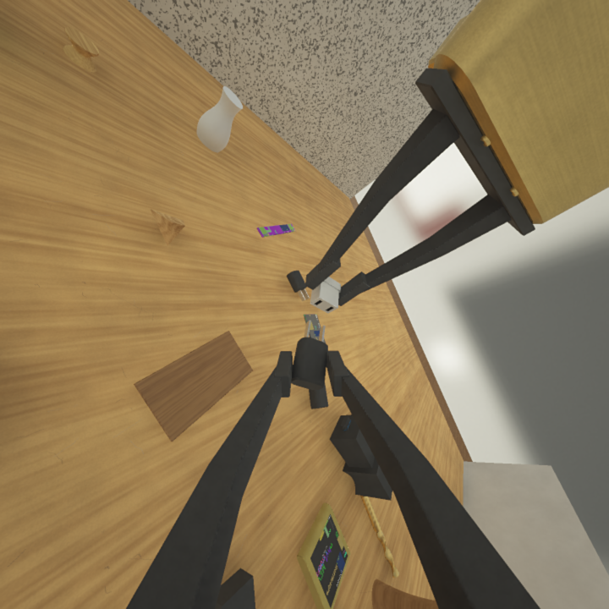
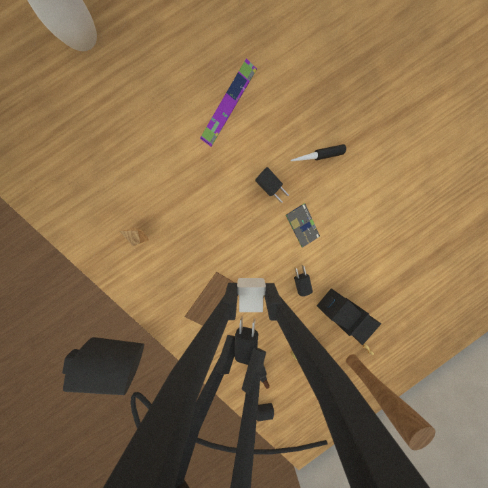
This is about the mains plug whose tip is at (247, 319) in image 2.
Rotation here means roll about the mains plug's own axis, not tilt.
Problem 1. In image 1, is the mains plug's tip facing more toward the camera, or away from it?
Away
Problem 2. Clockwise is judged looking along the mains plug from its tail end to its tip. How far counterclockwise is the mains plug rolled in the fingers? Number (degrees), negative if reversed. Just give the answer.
-23
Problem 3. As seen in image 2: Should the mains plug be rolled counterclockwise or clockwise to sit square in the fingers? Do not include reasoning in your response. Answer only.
Clockwise
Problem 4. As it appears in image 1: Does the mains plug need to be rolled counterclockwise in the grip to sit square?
Yes
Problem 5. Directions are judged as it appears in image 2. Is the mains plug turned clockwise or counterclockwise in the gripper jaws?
Counterclockwise
